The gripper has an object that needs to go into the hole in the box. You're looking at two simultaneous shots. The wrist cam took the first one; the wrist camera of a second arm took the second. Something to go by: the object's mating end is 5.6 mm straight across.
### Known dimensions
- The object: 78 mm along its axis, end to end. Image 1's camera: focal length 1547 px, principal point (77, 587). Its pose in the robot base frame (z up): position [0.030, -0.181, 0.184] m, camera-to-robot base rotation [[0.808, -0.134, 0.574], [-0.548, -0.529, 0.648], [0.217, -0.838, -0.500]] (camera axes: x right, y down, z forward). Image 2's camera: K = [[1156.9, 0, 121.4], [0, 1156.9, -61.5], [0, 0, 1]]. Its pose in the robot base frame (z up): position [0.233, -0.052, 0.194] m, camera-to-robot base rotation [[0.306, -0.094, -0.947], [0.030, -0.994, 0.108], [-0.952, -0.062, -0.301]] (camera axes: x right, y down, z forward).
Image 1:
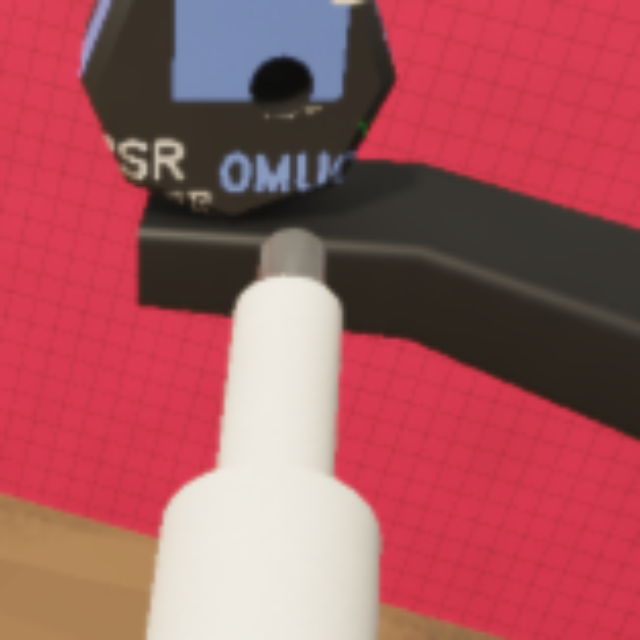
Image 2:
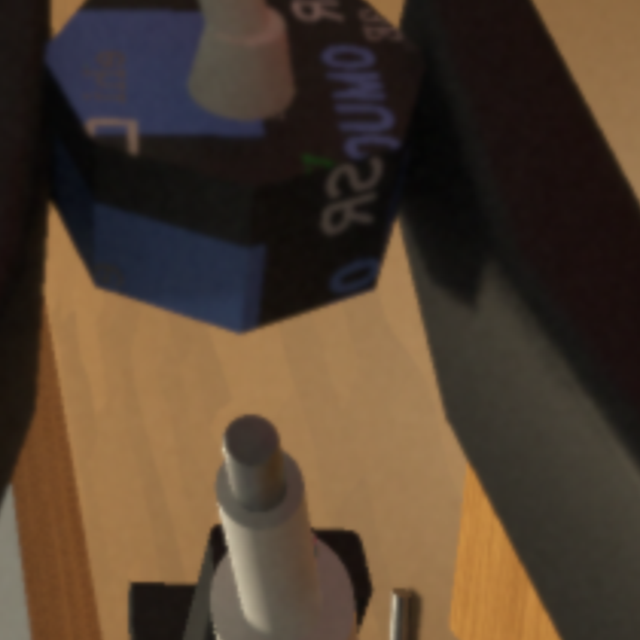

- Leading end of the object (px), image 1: (293, 252)
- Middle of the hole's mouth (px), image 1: (281, 87)
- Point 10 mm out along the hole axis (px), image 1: (287, 132)
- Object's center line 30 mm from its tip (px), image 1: (272, 512)
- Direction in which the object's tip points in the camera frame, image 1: [0.14, -0.78, 0.61]
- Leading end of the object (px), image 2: (250, 439)
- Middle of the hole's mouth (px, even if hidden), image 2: (228, 241)
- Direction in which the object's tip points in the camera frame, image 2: [-0.17, -0.80, -0.57]
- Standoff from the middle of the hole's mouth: 25.9 mm
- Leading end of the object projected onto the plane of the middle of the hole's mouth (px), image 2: (271, 241)
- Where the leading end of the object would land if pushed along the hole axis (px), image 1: (278, 123)
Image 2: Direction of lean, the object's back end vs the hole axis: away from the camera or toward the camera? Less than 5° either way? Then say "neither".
Away
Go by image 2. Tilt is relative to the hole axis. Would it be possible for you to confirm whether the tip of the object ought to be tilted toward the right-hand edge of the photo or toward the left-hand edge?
It ought to be tilted toward the right-hand edge.
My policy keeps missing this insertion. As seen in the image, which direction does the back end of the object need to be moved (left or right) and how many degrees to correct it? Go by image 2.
Left, 10 degrees
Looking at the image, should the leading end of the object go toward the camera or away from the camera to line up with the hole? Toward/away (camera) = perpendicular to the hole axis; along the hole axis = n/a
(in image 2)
Toward
